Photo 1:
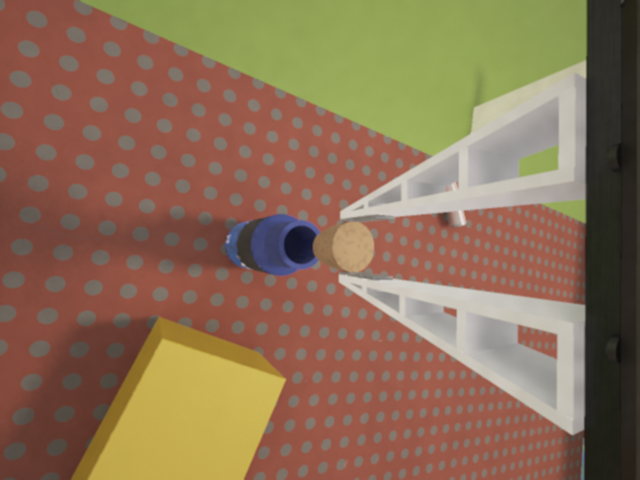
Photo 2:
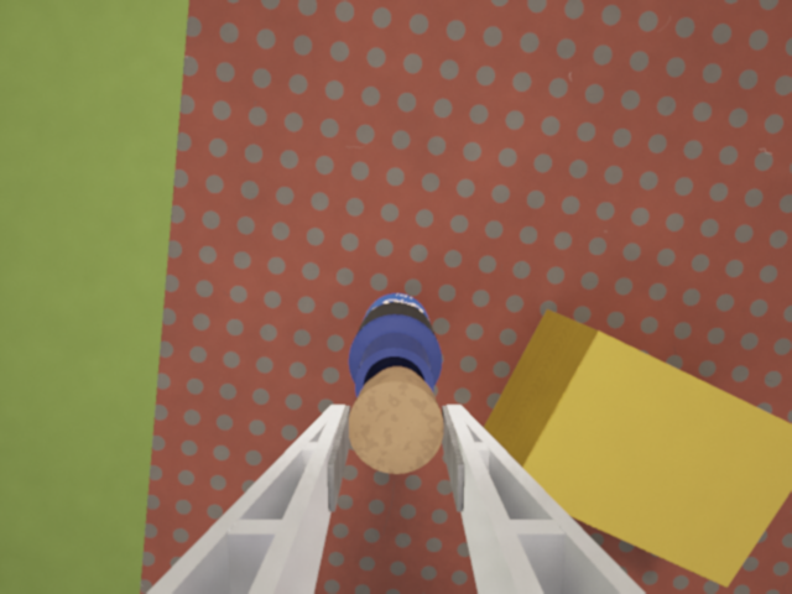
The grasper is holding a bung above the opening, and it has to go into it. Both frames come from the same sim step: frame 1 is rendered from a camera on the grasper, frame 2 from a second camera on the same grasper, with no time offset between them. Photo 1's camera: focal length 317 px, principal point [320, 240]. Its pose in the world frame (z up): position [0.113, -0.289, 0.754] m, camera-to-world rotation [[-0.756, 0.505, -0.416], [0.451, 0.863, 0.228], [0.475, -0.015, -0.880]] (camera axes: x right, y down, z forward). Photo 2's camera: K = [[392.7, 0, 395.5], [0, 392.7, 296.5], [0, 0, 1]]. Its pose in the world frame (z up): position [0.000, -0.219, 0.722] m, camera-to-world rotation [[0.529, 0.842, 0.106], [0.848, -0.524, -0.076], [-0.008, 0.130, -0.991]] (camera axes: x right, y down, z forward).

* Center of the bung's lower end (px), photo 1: [327, 247]
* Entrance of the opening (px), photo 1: [301, 244]
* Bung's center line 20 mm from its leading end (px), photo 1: [348, 246]
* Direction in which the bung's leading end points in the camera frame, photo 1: [-0.50, 0.03, 0.87]
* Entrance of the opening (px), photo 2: [394, 386]
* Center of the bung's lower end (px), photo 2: [397, 394]
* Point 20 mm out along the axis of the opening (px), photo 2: [393, 408]
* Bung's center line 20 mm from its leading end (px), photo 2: [396, 420]
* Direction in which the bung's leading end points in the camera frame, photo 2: [0.02, -0.10, 0.99]
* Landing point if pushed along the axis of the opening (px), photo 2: [397, 372]
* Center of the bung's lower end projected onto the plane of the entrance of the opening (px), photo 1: [309, 246]
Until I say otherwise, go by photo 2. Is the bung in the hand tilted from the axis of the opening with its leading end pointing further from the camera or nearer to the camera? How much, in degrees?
Further, 2 degrees
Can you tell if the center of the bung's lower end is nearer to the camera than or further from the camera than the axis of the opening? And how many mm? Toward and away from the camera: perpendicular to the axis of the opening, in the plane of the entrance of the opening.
Nearer, 5 mm
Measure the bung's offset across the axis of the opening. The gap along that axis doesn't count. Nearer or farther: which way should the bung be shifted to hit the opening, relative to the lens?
Farther
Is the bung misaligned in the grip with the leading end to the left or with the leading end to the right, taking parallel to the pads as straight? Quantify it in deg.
Right, 1 degree
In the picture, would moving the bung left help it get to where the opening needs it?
Yes
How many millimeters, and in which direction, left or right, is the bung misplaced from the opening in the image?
1 mm, right
